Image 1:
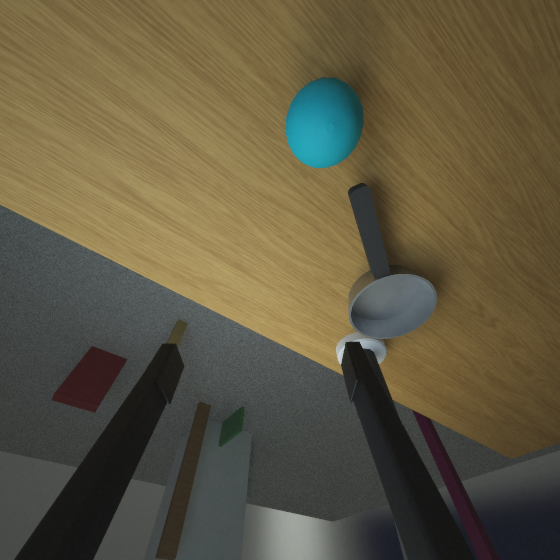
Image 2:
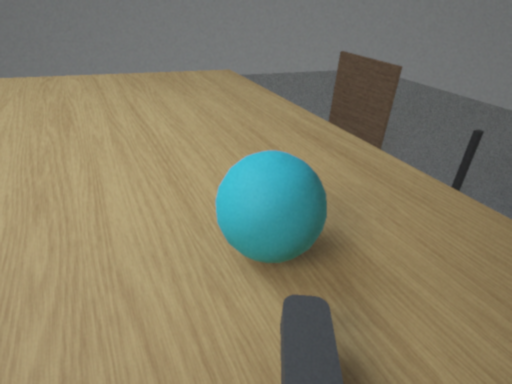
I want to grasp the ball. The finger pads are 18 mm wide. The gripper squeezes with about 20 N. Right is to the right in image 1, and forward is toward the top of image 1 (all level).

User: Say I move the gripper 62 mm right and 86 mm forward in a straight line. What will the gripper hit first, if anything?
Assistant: Nothing
